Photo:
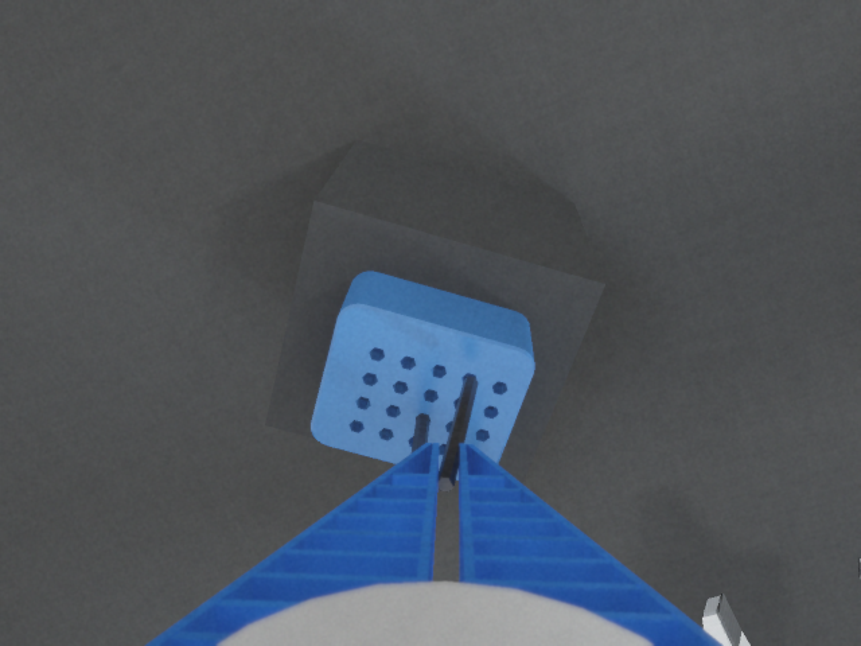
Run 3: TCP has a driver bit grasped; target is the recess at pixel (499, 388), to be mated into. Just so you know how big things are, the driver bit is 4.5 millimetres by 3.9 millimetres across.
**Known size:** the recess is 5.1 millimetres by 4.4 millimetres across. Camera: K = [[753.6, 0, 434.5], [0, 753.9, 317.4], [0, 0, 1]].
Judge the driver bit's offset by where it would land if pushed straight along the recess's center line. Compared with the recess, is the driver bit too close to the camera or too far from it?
Too close
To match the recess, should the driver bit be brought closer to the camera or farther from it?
Farther
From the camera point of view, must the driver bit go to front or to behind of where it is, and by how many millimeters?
To behind, 7 mm
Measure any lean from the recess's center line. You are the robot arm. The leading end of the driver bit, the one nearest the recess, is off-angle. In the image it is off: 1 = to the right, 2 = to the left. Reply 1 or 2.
1
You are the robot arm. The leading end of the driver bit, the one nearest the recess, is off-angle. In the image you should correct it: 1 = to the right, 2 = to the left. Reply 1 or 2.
2
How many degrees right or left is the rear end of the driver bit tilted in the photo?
6° left.
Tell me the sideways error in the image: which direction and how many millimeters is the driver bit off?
Left, 9 mm
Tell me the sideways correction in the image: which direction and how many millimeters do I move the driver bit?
Right, 9 mm
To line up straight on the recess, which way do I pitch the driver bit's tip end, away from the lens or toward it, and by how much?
Toward the lens, 2°
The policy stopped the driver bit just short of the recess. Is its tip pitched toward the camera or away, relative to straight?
Its tip is pitched away from the camera.
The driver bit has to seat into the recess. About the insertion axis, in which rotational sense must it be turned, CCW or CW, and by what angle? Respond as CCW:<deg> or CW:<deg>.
CW:15
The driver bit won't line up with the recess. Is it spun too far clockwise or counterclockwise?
It's spun 15° too far counterclockwise.
